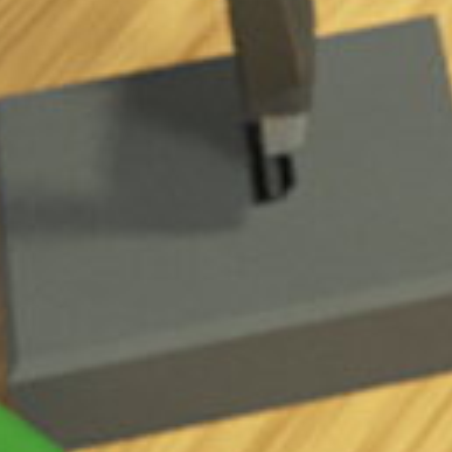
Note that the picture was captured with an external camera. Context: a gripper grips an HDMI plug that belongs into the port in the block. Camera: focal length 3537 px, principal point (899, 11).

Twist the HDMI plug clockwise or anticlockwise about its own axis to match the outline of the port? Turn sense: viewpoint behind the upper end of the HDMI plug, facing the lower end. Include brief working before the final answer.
Across its lower end, its midline runs from (268, 116) to (304, 114)
Matched to the port, that would run from (268, 117) to (304, 112)
So it's rolled about 8° clockwise
Answer: anticlockwise
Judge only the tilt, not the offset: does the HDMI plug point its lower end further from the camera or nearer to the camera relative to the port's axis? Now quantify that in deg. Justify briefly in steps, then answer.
If it were straight, the HDMI plug would be seen about 46° from end-on
It's seen about 46° from end-on
Its upper end leans 46 - 46 = 0°
Answer: 0 degrees
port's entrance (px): (269, 159)
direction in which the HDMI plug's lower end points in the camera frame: [-0.02, 0.73, 0.68]
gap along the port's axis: 7.2 mm
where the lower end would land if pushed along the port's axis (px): (295, 154)
